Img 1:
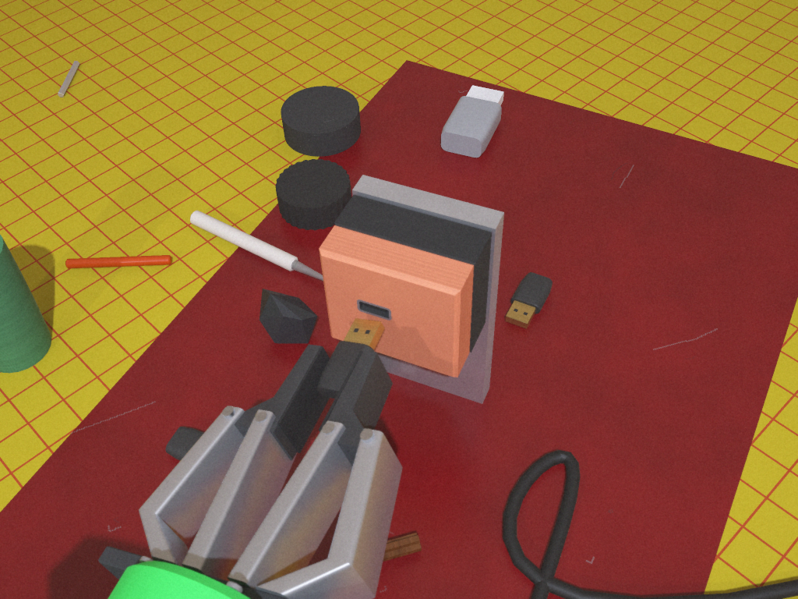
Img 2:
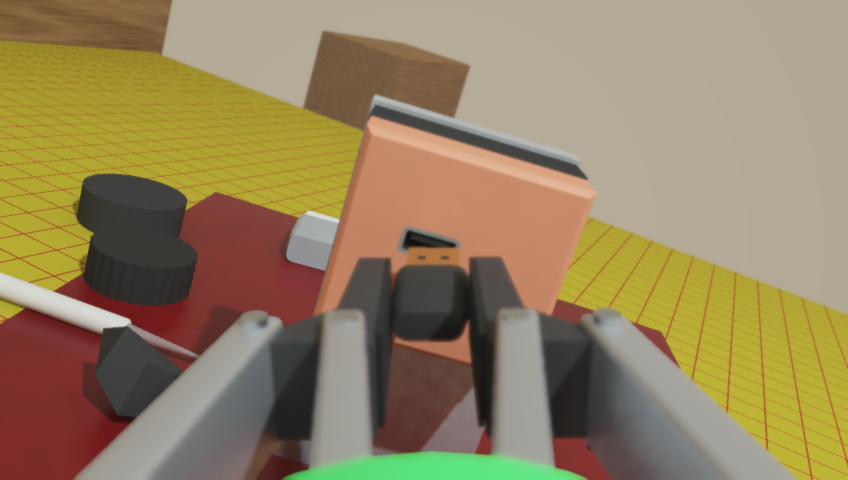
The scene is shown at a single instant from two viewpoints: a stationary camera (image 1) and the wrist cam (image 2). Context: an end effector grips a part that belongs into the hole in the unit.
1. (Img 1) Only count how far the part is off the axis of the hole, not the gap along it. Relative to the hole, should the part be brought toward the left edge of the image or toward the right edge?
It should be brought toward the left edge.
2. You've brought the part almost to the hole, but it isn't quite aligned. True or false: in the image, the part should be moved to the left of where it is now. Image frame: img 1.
True
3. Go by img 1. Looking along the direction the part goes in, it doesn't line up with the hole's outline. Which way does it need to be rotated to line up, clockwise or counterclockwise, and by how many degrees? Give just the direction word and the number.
clockwise 17
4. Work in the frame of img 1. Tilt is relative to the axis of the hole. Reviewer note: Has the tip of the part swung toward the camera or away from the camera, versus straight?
The tip has swung 7° toward the camera.
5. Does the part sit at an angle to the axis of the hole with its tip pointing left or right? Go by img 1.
left
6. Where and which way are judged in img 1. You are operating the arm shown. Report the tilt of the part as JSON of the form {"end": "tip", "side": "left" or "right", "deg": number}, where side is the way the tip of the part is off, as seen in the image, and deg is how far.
{"end": "tip", "side": "left", "deg": 3}
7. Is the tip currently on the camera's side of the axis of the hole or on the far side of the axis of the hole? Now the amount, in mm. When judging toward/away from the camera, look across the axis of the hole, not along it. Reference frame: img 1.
0 mm
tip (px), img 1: (370, 322)
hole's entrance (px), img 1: (374, 309)
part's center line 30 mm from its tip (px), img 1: (337, 387)
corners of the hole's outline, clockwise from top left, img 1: (359, 301), (388, 310), (389, 318), (359, 309)
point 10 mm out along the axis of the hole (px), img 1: (363, 328)
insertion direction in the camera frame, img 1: [0.40, -0.70, 0.59]
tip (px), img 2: (434, 256)
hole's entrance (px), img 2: (429, 246)
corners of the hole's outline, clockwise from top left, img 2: (407, 229), (456, 243), (450, 262), (401, 248)
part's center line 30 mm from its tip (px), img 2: (428, 319)
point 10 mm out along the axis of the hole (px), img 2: (428, 259)
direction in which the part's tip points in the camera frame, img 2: [0.05, -0.40, 0.91]
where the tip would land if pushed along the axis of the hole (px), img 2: (434, 247)
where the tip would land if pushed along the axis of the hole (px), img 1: (377, 310)
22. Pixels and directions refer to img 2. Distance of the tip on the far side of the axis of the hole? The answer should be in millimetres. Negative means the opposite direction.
0
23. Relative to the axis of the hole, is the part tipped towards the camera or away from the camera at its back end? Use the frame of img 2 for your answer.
away
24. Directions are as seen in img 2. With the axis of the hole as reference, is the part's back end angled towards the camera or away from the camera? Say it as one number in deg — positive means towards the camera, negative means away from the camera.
-7
